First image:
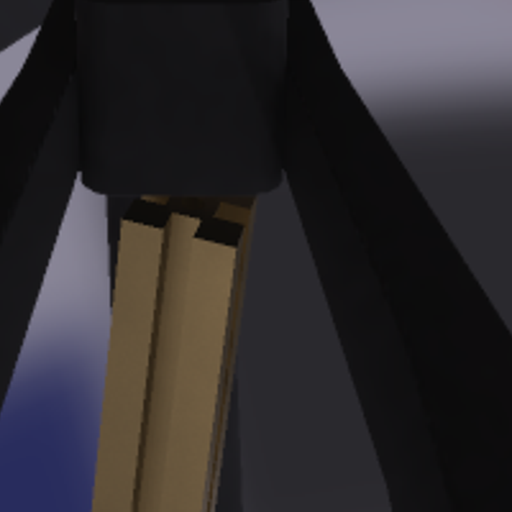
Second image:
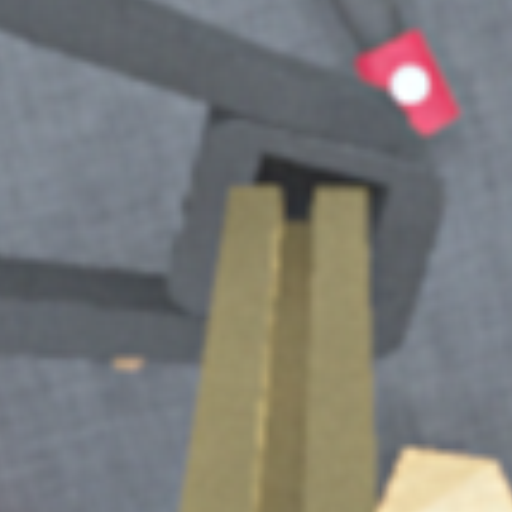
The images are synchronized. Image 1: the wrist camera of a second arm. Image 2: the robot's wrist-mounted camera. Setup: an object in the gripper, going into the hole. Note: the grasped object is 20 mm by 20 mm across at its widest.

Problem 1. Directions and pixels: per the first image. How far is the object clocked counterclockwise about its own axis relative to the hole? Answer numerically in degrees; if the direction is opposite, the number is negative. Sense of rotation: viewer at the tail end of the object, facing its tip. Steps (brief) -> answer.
Across its tip, its midline runs from [139, 190] to [248, 217]
Matched to the hole, that would run from [137, 198] to [249, 209]
So it's rolled about 15° counterclockwise
Final answer: 15

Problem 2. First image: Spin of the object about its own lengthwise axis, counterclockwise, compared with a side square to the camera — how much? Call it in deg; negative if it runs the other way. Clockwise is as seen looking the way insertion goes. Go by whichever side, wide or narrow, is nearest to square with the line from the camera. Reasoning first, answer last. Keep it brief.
Across its tip, its midline runs from [139, 190] to [248, 217]
Square to the camera, that would run from [137, 195] to [249, 211]
So it's rolled about 11° counterclockwise
Final answer: 11

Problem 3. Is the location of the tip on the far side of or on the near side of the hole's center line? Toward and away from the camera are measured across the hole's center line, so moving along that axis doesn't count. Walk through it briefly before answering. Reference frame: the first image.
The first image: tip at [193, 203], hole at [193, 137]
The second image: tip at [297, 250], hole at [308, 231]
Let g be the gap along the axis, d the offset away from the first image's camera, and s the offset to the right in the first image
s ≈ -0.1 mm
In the first image it looks 11.3 mm out along the axis: 0.88 g - 0.47 d = 11.3
In the second image it looks -1.9 mm across the axis (right is positive): 0.95 d + 0.32 s = -1.9
Solving: g = 11.8 mm, d = -2.0 mm
Final answer: Near side
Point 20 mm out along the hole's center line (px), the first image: [193, 238]
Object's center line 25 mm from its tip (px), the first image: [178, 326]
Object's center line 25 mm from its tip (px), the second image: [293, 320]
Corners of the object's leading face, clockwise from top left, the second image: [230, 187], [365, 188], [362, 311], [231, 309]
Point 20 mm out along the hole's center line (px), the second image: [311, 269]
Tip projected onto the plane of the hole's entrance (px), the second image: [296, 228]
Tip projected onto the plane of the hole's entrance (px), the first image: [193, 143]
